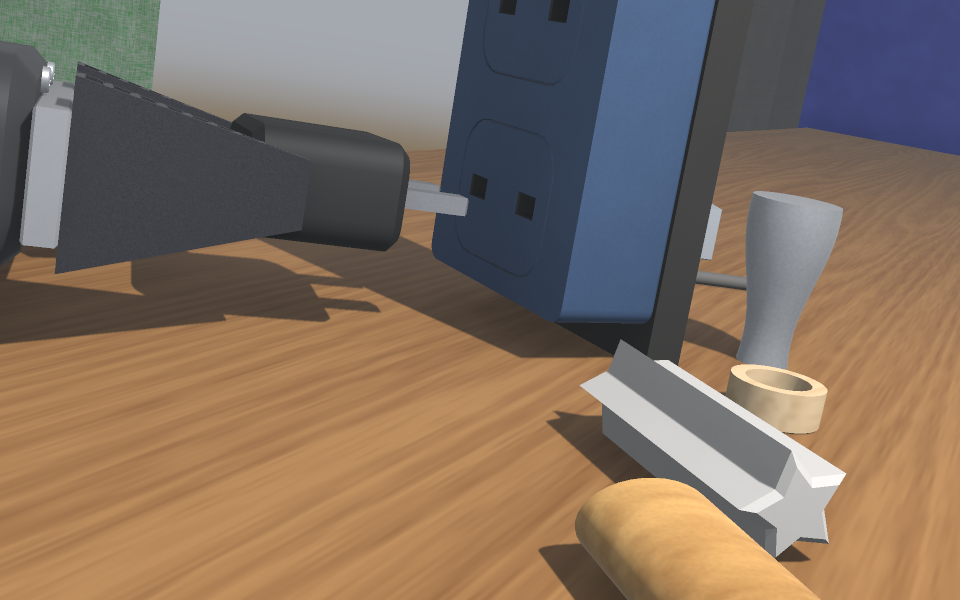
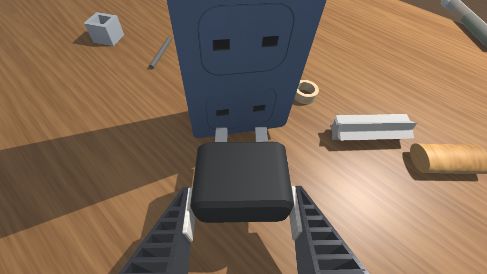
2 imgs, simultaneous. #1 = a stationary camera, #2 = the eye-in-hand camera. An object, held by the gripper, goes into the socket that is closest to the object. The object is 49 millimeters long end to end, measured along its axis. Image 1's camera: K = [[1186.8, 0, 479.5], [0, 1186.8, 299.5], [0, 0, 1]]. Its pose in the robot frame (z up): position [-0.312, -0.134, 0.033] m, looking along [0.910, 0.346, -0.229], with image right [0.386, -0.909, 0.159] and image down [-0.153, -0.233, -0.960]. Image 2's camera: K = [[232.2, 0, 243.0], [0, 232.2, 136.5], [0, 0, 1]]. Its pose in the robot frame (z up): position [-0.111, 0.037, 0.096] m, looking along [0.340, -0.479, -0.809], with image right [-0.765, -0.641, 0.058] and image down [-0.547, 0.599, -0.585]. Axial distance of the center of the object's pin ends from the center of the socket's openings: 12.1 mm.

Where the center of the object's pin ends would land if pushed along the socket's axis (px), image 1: [494, 202]
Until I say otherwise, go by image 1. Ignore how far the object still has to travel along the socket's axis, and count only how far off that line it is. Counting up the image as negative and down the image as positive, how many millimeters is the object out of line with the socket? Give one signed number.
+1.6 mm
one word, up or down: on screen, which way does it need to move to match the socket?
up
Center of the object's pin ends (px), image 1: [449, 199]
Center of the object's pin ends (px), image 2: [241, 129]
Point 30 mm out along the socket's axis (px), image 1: [384, 186]
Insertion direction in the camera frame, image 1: [0.86, 0.02, 0.51]
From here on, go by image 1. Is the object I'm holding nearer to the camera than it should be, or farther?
It's farther than it should be.
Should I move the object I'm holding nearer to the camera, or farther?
I should move it nearer.
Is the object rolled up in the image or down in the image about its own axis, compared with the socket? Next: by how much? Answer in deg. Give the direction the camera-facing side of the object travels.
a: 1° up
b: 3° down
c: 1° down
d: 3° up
d
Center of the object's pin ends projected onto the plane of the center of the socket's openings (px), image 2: [237, 113]
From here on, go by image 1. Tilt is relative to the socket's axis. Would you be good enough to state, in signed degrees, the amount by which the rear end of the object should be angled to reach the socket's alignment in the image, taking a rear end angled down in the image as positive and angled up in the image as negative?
+3°
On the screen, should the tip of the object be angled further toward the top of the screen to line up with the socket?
Yes
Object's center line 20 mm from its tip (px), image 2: [241, 159]
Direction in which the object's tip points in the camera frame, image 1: [0.94, 0.10, 0.34]
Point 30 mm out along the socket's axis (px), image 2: [253, 153]
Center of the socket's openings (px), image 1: [501, 196]
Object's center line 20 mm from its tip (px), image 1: [365, 187]
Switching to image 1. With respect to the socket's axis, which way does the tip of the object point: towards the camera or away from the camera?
Towards
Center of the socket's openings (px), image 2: [241, 110]
